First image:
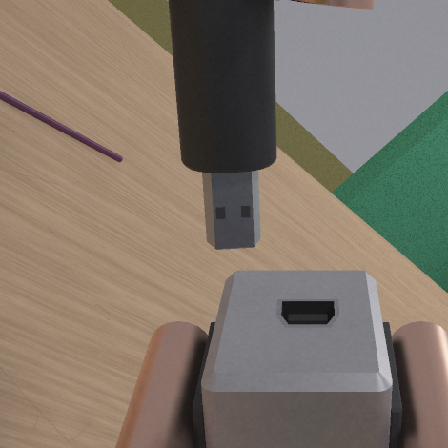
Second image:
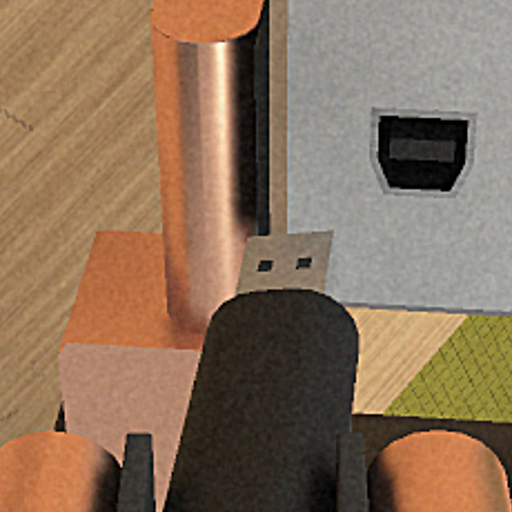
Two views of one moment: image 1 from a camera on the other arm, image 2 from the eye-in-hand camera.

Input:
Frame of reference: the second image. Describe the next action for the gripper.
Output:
Turn the held plug 9 degrees clockwise, as seen from its back end. Move the held plug 11 mm right and 5 mm to the near side. Then push it straight in.
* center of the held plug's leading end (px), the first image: (233, 239)
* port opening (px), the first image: (307, 313)
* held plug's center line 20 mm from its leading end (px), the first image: (226, 105)
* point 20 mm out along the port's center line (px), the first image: (307, 196)
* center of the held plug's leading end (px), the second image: (296, 265)
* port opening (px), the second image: (421, 153)
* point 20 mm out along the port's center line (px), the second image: (413, 259)
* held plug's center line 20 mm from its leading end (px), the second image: (274, 390)
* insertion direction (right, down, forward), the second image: [0.08, -0.58, 0.81]
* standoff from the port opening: 15 mm
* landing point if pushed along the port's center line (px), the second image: (310, 188)
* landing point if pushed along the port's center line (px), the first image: (238, 326)
